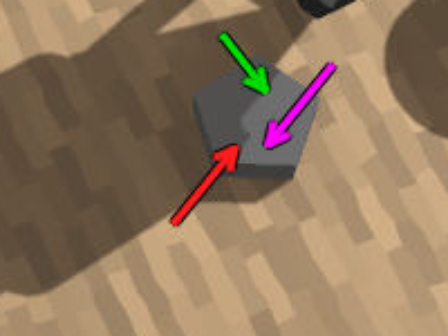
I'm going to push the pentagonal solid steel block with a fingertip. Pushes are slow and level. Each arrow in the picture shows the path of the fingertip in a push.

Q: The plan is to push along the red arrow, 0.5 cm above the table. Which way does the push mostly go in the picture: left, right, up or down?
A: up

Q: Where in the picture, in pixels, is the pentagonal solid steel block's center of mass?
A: (255, 121)

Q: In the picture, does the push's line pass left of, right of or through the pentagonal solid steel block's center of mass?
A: Through it

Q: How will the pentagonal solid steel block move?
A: It slides along with almost no turn.
